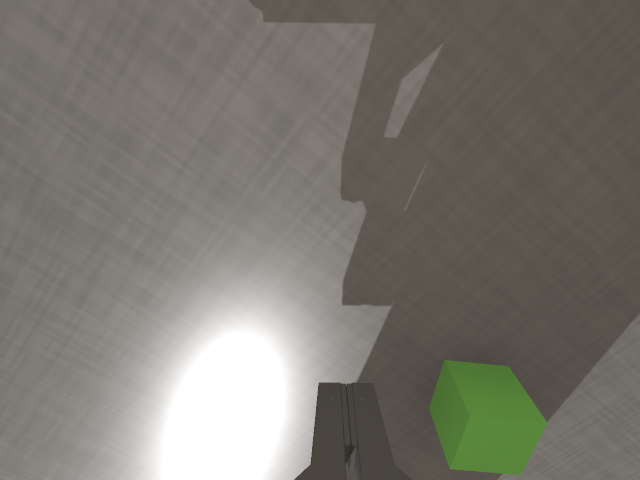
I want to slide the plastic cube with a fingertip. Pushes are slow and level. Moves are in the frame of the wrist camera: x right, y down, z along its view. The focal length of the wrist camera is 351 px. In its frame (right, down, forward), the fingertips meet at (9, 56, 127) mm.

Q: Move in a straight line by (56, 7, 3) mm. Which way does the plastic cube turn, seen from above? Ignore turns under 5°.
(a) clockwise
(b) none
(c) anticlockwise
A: a
